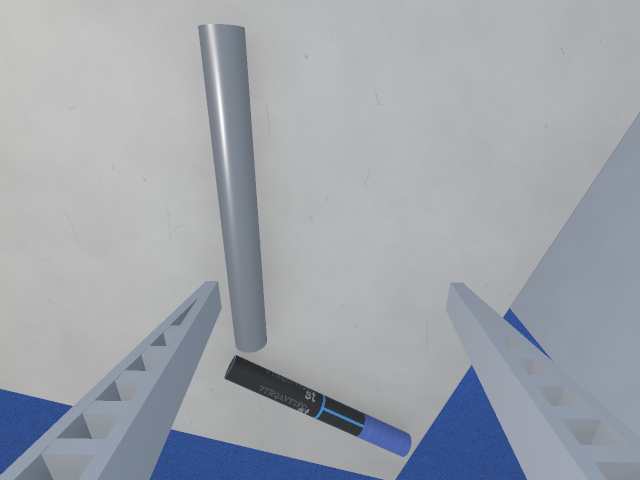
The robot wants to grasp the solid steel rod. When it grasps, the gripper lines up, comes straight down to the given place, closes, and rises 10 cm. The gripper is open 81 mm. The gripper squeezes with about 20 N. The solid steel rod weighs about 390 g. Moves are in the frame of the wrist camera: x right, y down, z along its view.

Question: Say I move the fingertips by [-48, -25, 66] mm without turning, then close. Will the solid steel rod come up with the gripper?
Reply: Yes.

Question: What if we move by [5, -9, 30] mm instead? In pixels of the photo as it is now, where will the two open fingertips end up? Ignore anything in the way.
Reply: [251, 263] and [435, 264]

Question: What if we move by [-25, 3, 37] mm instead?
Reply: [188, 289] and [364, 290]

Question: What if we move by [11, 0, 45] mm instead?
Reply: [269, 280] and [437, 281]

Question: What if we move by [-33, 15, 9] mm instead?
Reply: [139, 331] and [351, 333]
